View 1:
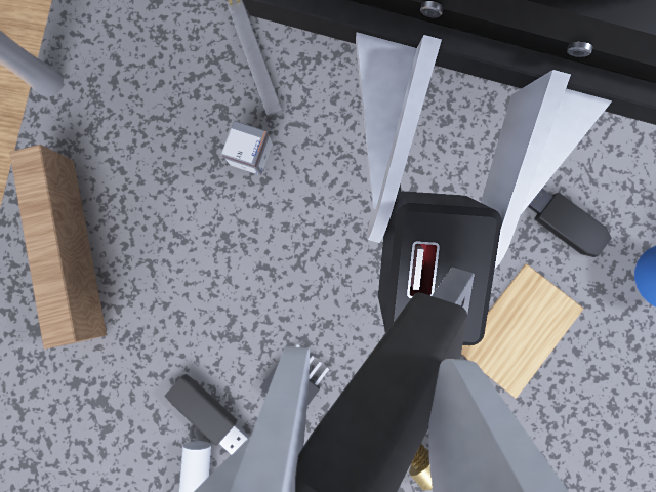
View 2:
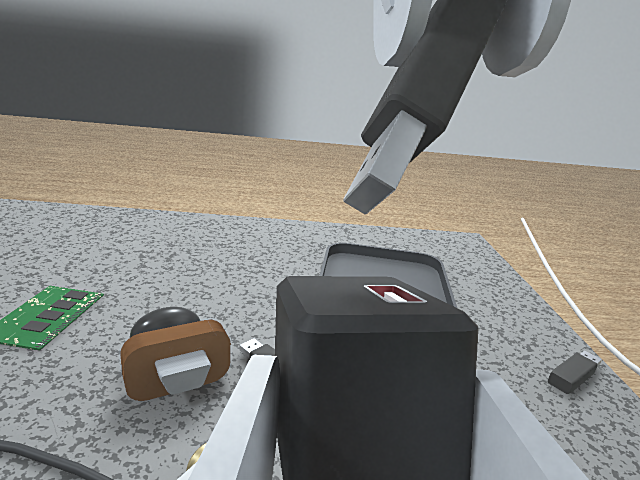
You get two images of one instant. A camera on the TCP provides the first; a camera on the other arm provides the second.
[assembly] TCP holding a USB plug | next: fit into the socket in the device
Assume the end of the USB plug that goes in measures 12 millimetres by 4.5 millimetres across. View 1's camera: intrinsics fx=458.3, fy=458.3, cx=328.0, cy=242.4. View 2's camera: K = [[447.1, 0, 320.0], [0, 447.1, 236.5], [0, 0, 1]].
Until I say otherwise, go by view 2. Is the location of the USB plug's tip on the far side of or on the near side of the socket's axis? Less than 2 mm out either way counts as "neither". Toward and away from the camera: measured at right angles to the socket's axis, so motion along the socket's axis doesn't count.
neither

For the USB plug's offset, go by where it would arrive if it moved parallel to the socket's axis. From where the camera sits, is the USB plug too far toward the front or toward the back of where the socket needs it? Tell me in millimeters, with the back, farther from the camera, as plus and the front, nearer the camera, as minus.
-1.2 mm

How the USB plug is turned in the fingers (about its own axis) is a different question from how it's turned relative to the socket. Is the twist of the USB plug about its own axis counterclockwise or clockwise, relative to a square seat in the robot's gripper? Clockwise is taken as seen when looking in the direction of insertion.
counterclockwise

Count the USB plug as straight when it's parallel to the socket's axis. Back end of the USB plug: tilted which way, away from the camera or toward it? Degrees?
Away from the camera, 27.9°

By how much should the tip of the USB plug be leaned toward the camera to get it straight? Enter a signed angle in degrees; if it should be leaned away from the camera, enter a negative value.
-27.9°

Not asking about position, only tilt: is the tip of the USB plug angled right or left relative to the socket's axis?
left

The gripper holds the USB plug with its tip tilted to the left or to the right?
The tip is tilted to the left.
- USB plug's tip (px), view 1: (459, 294)
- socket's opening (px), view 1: (423, 270)
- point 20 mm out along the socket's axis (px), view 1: (441, 302)
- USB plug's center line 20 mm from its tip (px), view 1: (419, 359)
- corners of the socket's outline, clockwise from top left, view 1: (415, 243), (437, 245), (430, 297), (409, 296)
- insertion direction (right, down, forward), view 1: [0.03, -0.23, 0.97]
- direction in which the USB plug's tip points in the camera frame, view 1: [0.53, -0.45, 0.72]
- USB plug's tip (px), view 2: (366, 196)
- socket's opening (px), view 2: (392, 293)
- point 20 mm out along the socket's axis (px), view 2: (398, 160)
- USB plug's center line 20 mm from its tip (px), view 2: (417, 98)
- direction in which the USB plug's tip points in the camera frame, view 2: [-0.45, 0.83, -0.33]
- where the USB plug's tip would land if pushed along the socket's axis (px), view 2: (362, 293)
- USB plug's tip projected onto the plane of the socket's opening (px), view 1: (443, 273)
